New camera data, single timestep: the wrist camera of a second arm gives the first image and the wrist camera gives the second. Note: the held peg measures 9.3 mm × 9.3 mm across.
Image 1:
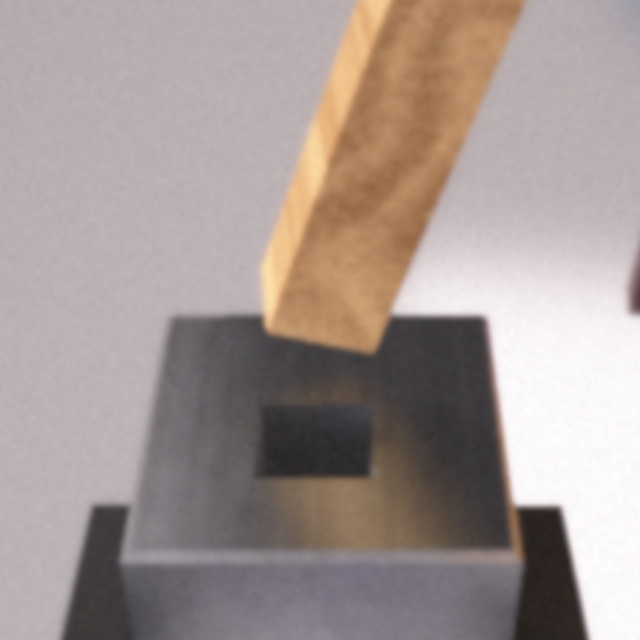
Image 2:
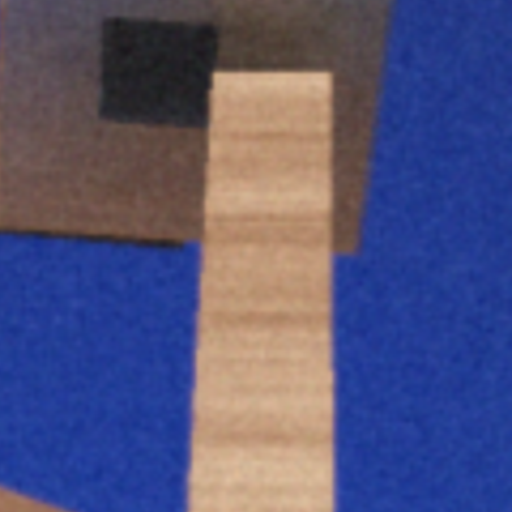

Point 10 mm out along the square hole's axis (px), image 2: (153, 121)
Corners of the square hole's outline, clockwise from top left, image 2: (103, 16), (220, 25), (209, 129), (96, 121)
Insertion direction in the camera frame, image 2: [-0.03, -0.62, 0.79]
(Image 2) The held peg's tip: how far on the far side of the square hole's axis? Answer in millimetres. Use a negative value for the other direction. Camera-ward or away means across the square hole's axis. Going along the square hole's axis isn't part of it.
0.5
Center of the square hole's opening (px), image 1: (314, 440)
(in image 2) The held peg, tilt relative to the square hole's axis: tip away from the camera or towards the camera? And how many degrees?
Towards, 18 degrees
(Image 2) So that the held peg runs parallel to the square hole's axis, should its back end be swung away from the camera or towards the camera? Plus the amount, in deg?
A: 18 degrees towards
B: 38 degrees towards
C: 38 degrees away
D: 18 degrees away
A
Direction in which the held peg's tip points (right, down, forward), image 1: [-0.32, 0.68, 0.66]
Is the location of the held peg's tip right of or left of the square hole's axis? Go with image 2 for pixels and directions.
Right
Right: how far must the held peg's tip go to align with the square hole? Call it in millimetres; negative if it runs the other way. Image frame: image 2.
-9.6
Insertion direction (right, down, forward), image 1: [0.00, 0.72, 0.70]
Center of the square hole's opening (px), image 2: (157, 73)
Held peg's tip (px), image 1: (315, 313)
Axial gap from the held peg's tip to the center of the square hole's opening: 6.3 mm
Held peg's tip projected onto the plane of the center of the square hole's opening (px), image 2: (271, 81)
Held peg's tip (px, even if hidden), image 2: (272, 111)
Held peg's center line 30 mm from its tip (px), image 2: (265, 392)
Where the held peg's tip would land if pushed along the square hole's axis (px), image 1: (316, 371)
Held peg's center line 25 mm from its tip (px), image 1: (414, 60)
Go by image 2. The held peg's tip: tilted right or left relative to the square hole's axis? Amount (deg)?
Right, 1 degree
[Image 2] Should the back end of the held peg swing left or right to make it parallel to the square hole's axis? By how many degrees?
Right, 1 degree
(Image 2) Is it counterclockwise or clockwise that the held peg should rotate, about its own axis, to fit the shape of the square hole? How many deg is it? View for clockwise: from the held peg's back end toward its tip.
Clockwise, 6 degrees
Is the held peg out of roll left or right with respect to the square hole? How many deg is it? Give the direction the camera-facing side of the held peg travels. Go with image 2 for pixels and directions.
Left, 6 degrees
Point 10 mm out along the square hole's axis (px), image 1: (312, 343)
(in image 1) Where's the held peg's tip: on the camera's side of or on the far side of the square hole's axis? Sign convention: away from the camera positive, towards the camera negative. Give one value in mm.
9.6
